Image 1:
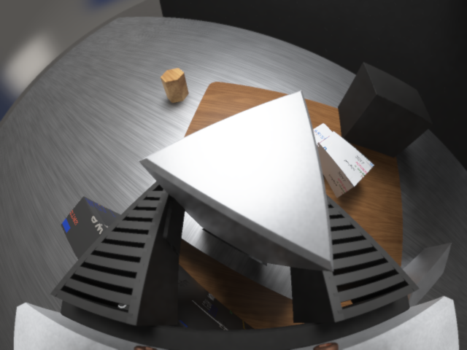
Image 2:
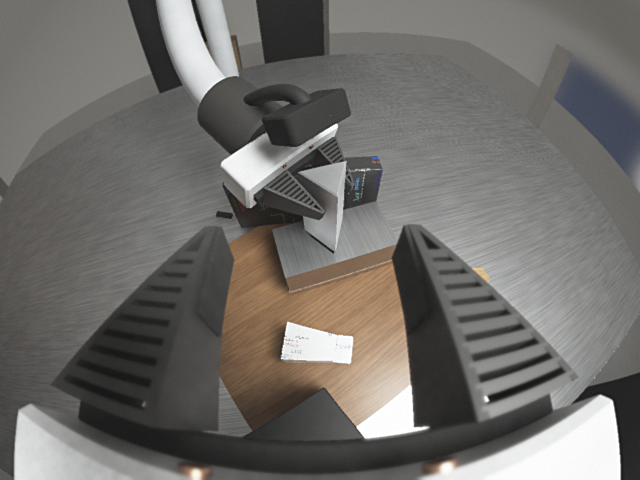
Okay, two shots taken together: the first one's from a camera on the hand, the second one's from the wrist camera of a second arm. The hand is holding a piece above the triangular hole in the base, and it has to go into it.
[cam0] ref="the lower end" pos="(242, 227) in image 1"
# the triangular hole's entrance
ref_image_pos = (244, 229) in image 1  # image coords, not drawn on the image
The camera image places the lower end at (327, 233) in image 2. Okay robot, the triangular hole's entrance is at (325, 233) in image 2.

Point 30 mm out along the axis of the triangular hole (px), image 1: (248, 220)
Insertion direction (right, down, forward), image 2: [0.03, 0.53, 0.85]

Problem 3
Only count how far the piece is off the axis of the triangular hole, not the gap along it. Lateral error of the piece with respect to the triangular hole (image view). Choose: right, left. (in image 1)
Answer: Left

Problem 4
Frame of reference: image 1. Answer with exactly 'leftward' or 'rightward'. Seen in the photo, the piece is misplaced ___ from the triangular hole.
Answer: leftward
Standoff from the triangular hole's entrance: 0.1 mm

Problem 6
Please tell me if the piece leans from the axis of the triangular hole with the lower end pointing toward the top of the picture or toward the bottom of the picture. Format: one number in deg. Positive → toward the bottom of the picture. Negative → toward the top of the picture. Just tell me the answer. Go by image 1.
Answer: 0
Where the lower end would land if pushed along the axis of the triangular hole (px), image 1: (242, 227)
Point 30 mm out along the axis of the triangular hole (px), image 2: (325, 216)

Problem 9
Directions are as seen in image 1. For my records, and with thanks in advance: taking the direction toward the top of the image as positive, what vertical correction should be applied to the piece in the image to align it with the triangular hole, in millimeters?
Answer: -1.3 mm

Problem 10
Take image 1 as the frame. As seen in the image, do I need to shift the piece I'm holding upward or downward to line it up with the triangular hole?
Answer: downward

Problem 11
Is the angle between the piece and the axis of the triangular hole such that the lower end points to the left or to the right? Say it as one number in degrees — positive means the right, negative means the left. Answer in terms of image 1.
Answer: 0
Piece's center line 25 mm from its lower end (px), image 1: (244, 219)
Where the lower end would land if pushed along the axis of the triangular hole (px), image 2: (327, 233)
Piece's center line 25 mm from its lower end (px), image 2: (327, 219)

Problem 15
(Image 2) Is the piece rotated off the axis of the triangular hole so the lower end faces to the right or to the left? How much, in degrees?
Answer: 0 deg
